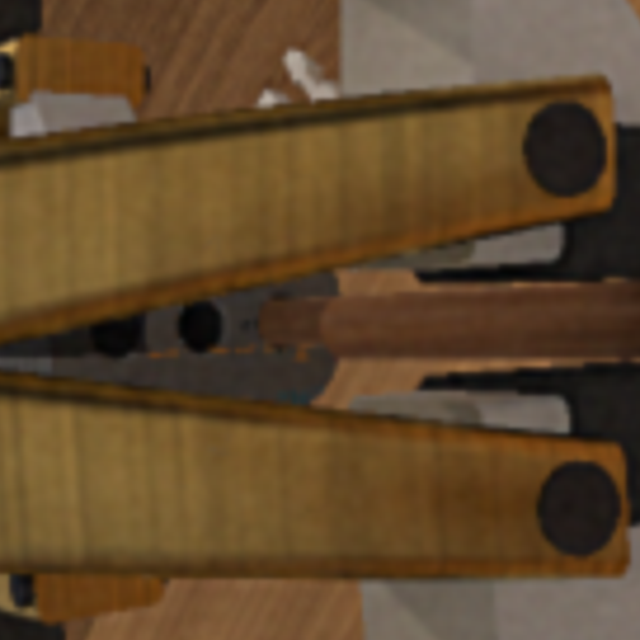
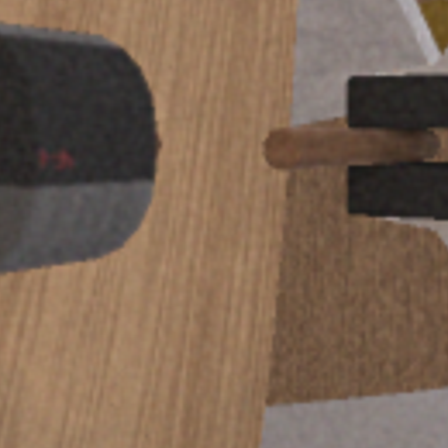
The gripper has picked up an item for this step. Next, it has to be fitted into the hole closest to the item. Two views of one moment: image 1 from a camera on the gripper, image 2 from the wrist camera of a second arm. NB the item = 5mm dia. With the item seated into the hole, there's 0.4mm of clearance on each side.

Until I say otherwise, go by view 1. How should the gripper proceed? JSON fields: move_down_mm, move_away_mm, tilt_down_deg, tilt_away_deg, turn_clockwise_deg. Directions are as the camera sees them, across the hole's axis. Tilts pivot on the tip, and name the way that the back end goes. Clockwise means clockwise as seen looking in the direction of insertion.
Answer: {"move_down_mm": -0.4, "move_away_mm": 0.0, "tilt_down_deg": 0, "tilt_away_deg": 0, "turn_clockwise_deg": 0}
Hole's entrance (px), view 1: [118, 329]
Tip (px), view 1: [343, 327]
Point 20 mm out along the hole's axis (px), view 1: [216, 326]
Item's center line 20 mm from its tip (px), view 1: [508, 323]
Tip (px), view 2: [280, 149]
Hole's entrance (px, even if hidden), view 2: [79, 149]
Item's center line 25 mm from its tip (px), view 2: [359, 147]
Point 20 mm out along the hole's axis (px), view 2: [195, 147]
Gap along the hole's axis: 40 mm
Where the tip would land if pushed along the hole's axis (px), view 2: [78, 153]
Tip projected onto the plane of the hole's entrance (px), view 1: [118, 333]
